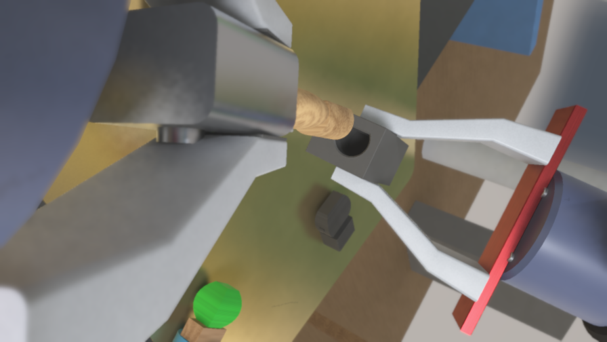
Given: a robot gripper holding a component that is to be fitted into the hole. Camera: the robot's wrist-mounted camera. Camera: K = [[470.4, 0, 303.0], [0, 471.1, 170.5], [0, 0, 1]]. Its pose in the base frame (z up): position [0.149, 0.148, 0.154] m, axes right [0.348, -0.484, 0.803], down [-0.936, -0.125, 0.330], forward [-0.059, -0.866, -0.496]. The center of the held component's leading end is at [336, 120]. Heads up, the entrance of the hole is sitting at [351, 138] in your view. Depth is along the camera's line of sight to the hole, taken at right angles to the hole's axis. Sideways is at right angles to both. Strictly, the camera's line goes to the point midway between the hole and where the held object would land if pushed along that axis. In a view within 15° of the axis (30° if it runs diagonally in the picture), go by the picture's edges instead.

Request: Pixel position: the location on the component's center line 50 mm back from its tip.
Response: [277, 104]

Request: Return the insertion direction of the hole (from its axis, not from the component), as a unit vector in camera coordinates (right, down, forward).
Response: [0.38, 0.08, 0.92]

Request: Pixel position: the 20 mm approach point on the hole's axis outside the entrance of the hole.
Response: [338, 131]

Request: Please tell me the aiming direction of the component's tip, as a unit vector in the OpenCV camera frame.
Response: [0.42, 0.00, 0.91]

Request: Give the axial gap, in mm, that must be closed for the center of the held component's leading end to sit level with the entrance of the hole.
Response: 27.8 mm

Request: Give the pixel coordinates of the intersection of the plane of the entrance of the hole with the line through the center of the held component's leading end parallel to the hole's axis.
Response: [355, 131]

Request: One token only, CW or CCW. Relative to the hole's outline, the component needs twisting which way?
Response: CW

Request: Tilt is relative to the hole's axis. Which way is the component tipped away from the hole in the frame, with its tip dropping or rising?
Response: rising

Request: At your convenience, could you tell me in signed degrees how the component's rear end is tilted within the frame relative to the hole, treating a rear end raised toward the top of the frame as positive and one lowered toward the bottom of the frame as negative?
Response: -5°

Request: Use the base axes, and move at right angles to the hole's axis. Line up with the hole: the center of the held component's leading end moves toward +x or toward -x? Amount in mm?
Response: -x, 3.4 mm

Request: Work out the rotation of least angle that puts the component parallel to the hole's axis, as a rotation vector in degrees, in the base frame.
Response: [1, 1, -5]

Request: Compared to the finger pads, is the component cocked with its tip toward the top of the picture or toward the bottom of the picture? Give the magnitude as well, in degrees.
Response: down, 1°

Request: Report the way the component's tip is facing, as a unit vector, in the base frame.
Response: [0.09, -0.99, -0.11]

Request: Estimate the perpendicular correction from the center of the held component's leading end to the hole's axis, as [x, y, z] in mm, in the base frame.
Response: [-3.4, 0.1, -0.5]
